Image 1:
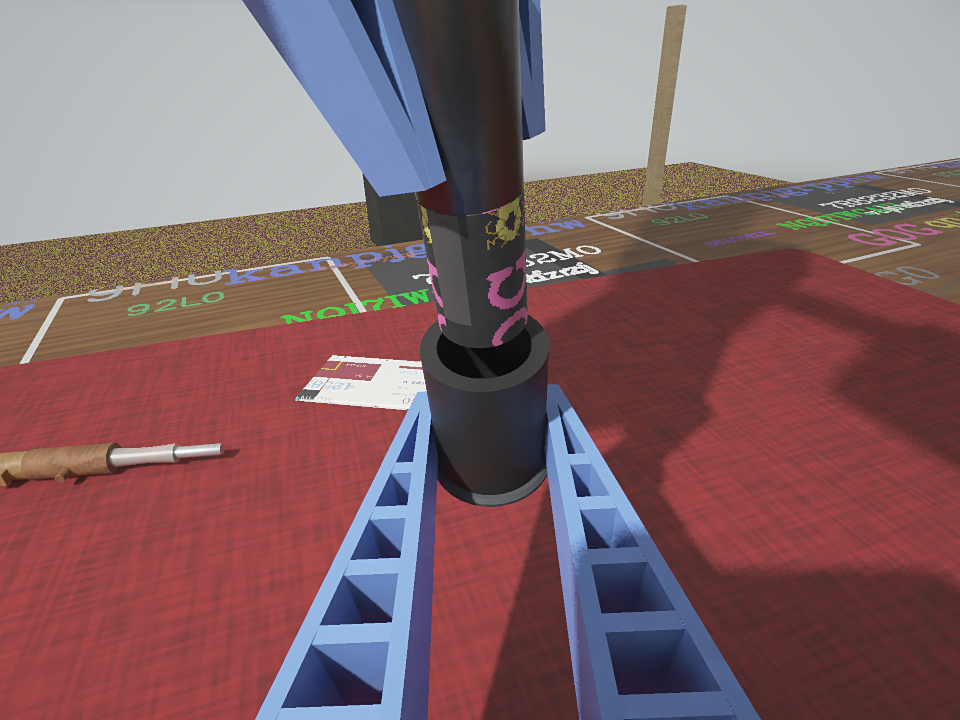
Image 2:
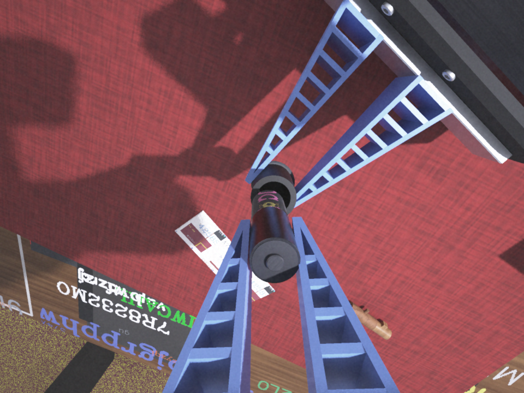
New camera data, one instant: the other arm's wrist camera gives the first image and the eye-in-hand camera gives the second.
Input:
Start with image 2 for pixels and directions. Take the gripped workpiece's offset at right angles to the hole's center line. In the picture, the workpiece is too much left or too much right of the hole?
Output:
Too much left
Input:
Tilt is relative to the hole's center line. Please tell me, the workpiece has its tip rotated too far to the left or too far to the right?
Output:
Too far to the left.
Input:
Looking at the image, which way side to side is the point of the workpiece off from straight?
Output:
Left
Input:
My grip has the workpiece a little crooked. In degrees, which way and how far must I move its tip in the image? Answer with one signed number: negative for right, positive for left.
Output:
-2.4°
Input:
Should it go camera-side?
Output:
Yes.
